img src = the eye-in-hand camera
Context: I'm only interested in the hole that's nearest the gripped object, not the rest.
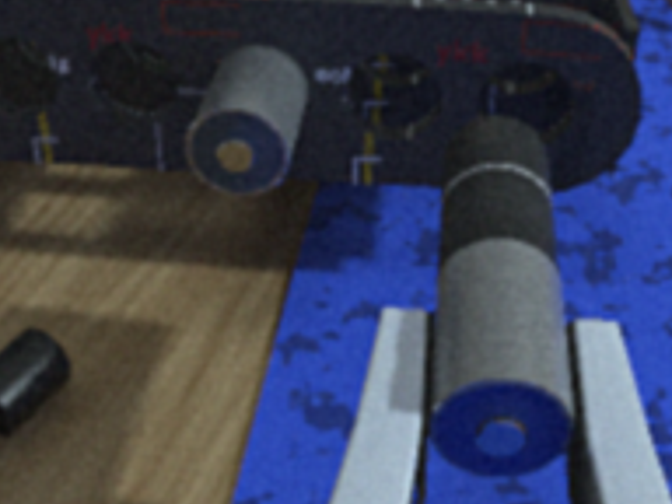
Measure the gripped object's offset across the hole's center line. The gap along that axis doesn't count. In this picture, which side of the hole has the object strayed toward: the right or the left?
It has strayed toward the left.

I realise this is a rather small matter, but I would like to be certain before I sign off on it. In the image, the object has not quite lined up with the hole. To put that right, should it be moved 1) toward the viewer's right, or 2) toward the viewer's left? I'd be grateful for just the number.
1

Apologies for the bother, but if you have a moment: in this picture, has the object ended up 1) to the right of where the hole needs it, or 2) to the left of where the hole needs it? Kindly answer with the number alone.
2
